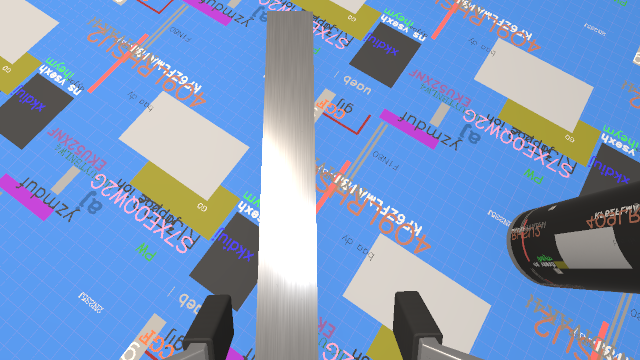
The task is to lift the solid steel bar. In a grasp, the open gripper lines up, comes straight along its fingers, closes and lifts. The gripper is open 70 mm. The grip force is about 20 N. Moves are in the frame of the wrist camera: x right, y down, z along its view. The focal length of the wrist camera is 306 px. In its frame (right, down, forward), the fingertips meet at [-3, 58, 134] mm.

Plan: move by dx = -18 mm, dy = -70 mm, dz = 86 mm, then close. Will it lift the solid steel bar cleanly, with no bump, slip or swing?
Yes

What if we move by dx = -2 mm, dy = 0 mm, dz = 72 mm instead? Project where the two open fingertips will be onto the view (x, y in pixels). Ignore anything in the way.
[260, 268] and [364, 266]

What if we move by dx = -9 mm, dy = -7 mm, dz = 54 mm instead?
[243, 264] and [357, 262]
